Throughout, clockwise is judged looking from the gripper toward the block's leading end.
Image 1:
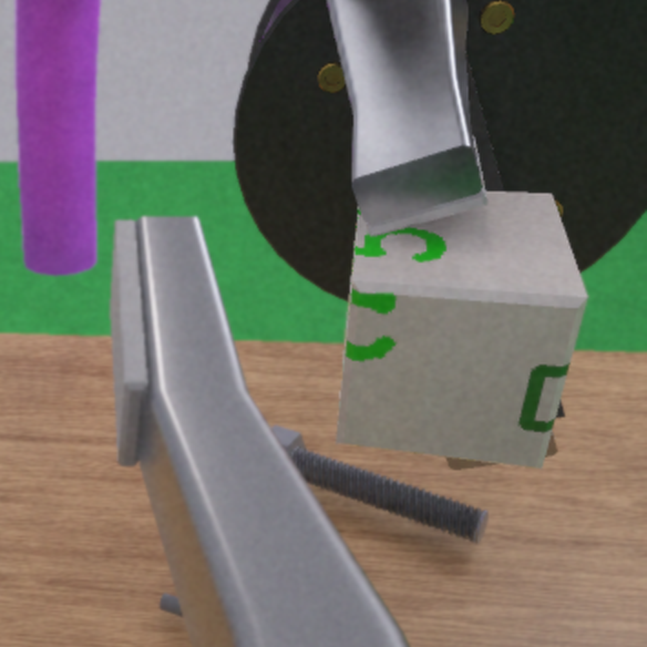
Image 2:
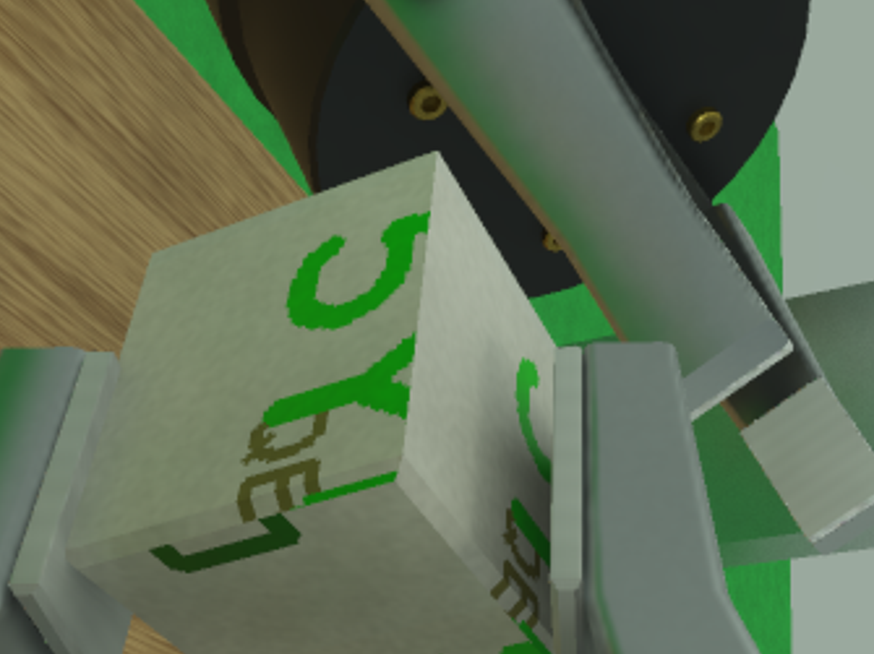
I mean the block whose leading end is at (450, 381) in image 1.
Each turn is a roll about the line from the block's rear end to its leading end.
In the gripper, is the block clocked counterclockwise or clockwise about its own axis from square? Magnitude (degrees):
22° counterclockwise
